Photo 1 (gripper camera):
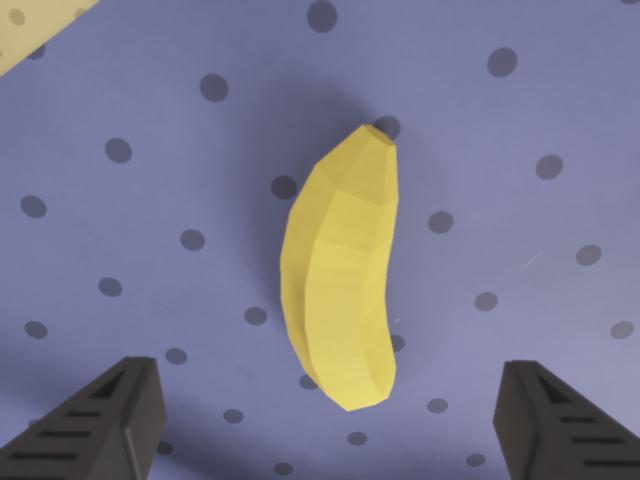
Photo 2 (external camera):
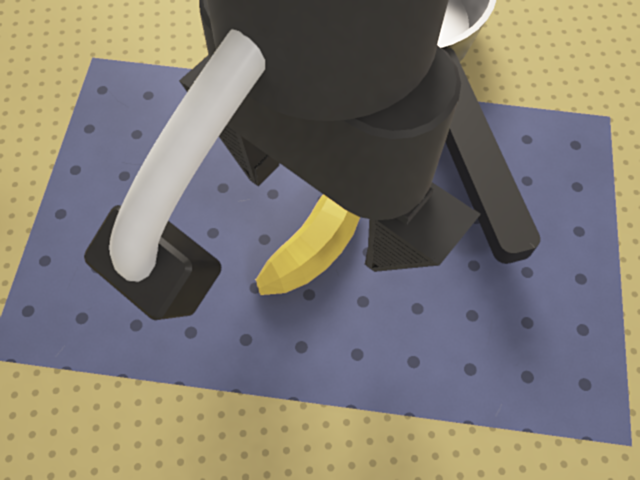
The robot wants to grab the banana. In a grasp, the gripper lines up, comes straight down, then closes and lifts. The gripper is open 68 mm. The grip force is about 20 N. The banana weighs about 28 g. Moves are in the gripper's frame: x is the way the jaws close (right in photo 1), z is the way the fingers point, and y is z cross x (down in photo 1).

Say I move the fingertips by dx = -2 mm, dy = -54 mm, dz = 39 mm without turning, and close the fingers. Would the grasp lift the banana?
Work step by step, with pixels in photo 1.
Open fingertips: (166, 75) and (479, 75)
Their height above the table: 8 mm
Way in: clear.
Between the pads: nothing. They close 6 mm to the side of it.
Answer: No.

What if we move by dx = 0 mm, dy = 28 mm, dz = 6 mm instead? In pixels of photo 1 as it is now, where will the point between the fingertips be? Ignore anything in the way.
(328, 459)

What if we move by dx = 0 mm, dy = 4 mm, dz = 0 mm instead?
(329, 403)

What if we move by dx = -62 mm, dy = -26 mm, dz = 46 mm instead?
(84, 179)

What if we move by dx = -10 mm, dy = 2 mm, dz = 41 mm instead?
(293, 285)

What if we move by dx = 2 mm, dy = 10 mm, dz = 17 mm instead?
(336, 369)
